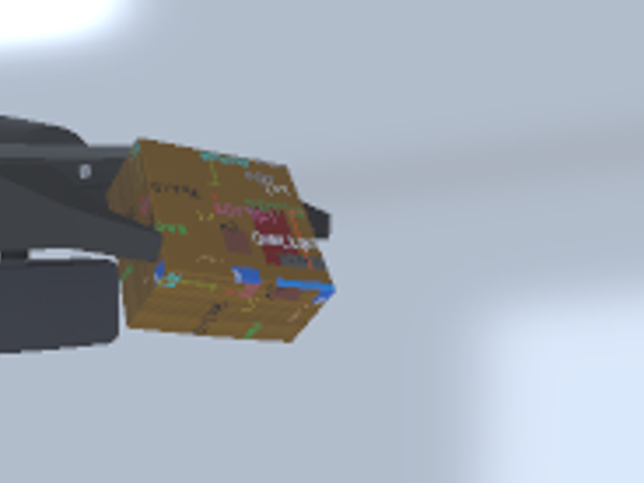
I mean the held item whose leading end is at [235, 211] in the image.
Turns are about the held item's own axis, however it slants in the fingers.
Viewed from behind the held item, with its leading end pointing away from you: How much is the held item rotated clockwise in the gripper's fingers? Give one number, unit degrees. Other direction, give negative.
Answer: -17
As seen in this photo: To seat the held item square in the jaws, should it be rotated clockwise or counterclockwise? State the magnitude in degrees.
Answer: counterclockwise, 17°
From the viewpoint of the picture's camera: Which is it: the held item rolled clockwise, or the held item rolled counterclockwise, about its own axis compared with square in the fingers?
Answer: clockwise
